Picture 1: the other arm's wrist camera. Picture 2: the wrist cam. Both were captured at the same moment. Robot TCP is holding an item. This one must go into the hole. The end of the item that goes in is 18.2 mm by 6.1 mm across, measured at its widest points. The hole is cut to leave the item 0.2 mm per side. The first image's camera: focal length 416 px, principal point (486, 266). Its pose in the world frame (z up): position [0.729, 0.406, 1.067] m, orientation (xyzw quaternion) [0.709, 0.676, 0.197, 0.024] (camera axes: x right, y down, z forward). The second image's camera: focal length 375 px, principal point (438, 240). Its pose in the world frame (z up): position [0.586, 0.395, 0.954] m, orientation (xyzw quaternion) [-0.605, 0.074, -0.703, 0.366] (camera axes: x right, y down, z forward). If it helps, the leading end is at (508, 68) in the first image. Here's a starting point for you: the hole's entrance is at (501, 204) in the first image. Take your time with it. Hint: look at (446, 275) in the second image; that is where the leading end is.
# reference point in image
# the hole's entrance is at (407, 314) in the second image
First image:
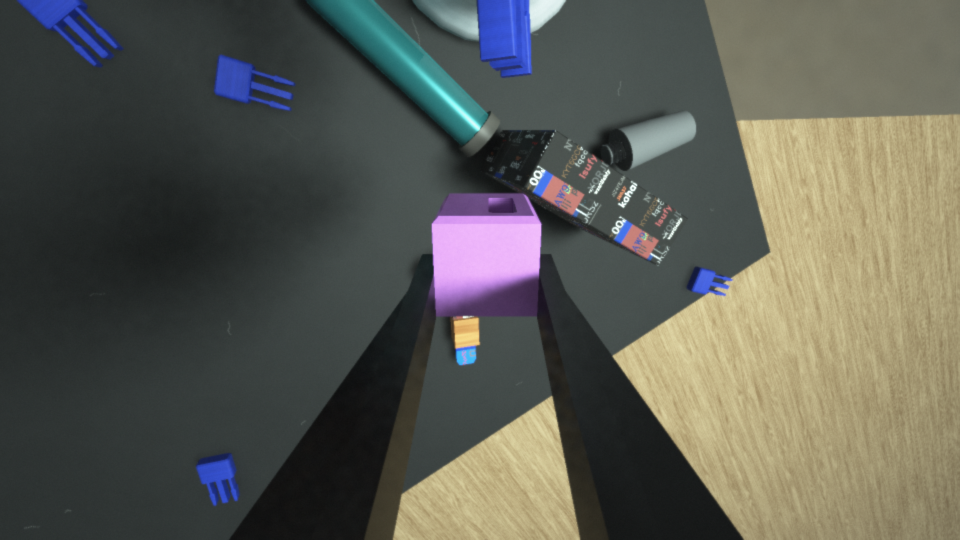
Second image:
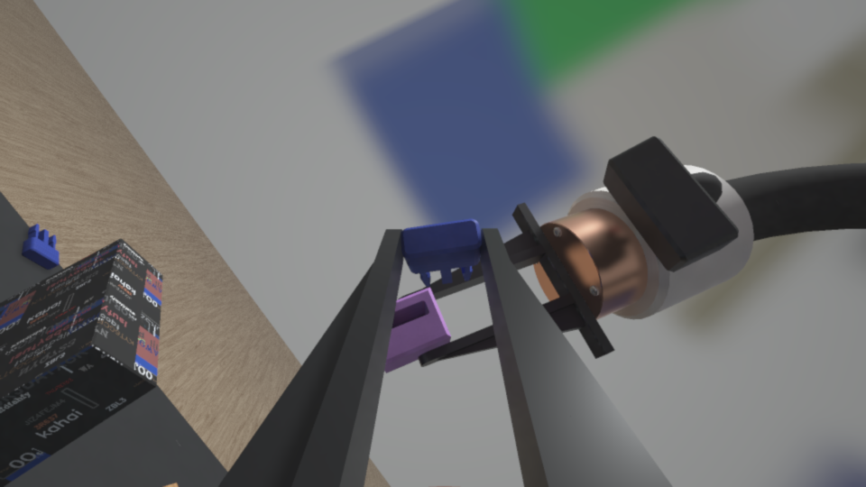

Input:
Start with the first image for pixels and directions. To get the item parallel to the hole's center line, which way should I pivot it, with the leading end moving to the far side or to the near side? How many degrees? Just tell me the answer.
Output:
far side, 6 degrees
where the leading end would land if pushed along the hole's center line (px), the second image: (443, 299)
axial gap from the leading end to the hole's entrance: 29.2 mm
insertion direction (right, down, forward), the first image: [0.00, 0.94, 0.34]
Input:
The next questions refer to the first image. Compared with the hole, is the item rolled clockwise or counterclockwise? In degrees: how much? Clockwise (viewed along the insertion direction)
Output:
clockwise, 15 degrees
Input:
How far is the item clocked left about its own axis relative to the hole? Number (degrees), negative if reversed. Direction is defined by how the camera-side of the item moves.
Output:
15
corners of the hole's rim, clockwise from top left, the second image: (384, 315), (424, 299), (430, 313), (389, 329)
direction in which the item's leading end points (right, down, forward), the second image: [0.06, 0.35, 0.93]
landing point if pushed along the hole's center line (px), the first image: (505, 220)
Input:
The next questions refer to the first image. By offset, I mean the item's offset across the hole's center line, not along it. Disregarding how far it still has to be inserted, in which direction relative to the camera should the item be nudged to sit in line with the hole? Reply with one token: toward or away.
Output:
away
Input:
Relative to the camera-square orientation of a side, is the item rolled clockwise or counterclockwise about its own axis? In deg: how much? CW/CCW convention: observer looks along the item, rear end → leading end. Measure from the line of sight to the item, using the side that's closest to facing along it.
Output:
clockwise, 12 degrees
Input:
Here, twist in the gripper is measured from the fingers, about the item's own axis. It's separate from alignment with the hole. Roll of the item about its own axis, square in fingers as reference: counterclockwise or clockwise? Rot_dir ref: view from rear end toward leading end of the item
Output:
counterclockwise
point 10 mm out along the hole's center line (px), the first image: (502, 163)
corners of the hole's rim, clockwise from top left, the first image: (488, 197), (512, 197), (517, 212), (488, 212)
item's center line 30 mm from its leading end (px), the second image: (442, 248)
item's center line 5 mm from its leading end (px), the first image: (506, 38)
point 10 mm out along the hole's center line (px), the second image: (406, 308)
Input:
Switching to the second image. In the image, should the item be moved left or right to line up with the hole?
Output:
Left
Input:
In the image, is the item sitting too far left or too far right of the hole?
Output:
Right
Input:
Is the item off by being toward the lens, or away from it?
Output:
Away from the lens, 6.2 mm.
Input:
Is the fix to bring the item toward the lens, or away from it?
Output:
Toward the lens, 6.2 mm.
